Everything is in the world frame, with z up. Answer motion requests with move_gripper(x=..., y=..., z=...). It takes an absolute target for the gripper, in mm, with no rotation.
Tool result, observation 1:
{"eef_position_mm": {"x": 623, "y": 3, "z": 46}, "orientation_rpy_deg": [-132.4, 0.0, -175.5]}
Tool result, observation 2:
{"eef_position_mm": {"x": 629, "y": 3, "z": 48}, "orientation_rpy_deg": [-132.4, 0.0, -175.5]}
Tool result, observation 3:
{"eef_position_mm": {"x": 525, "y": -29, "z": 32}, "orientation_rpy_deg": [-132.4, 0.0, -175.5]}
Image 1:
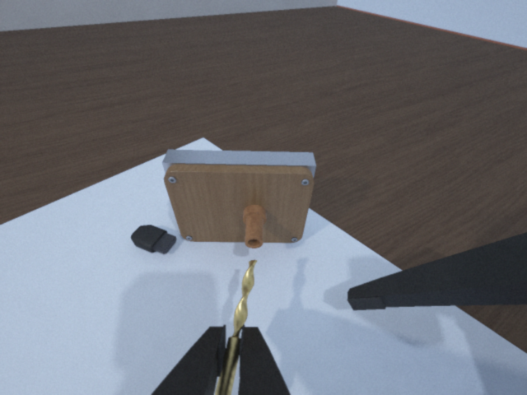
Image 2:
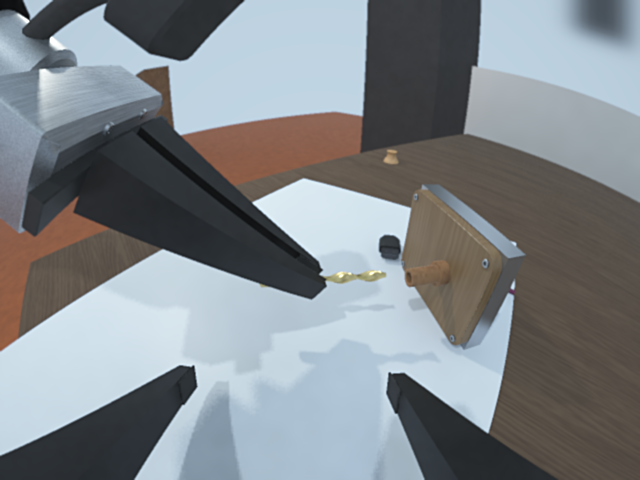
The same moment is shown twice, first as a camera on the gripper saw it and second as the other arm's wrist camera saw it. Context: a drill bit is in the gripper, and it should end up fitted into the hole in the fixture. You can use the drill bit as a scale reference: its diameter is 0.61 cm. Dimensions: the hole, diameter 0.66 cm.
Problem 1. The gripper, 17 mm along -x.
move_gripper(x=508, y=-29, z=32)
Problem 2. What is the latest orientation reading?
[-132.4, 0.0, -175.5]
